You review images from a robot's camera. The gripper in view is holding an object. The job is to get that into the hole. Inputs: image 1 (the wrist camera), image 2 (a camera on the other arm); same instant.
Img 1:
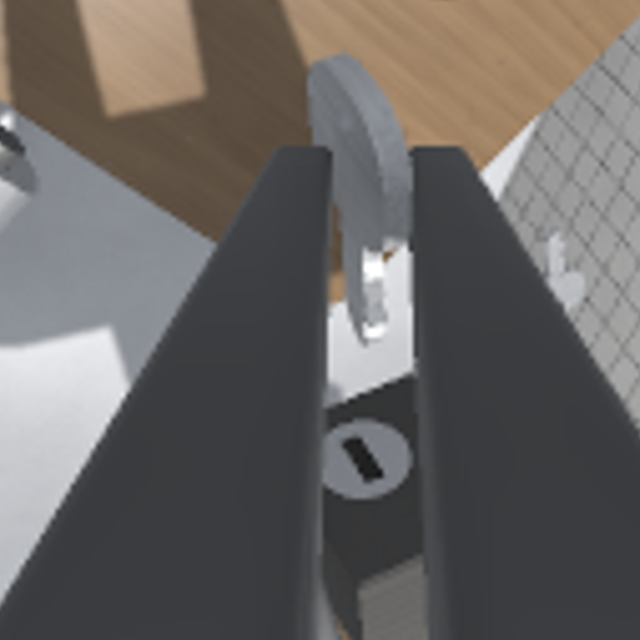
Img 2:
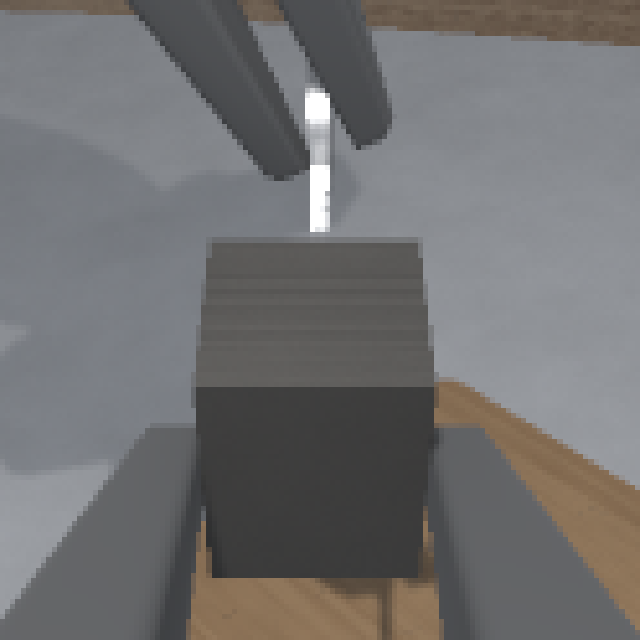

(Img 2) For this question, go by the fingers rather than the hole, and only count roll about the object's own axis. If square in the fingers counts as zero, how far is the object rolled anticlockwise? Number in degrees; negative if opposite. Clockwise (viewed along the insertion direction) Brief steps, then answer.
Across its tip, its midline runs from (309, 237) to (327, 237)
Square in the fingers, that would run from (310, 240) to (326, 234)
So it's rolled about 25° anticlockwise
Final answer: 25

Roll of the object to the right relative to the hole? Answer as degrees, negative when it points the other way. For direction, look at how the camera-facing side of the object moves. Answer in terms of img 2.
-3

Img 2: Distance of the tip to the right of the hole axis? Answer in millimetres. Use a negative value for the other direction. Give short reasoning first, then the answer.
Tip at (318, 237), hole at (301, 358)
Gap along the axis ≈ 26.7 mm
Pushed straight in, it lands at (318, 358)
Its miss has a component of 17.9 px to the right
Scale that way ≈ 7.75 px/mm
Offset = 17.9 / 7.75 = 2.3 mm
Final answer: 2.3

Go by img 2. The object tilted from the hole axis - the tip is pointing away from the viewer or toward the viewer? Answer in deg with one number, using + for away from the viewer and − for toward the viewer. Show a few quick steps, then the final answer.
Tip at (318, 237)
30 mm back along its center line: (320, 134)
If it were straight, that would be at (318, 132)
The difference has a component of 2.1 px away from the viewer
At about 5.15 px/mm, that's 2.1 / 5.15 = 0.4 mm
Its tail end leans asin(0.4 / 30) = 1° that way, so its tip points toward the viewer
Final answer: -1

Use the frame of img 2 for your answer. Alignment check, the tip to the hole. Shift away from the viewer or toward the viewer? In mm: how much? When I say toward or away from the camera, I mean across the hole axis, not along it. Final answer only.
0.0 mm
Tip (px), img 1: (368, 338)
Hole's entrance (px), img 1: (362, 459)
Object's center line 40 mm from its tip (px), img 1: (356, 99)
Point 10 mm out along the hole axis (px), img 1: (359, 419)
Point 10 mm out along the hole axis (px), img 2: (301, 309)
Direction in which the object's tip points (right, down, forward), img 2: [-0.01, 0.56, -0.83]
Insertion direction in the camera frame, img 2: [0.00, 0.57, -0.82]
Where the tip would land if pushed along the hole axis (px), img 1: (376, 452)
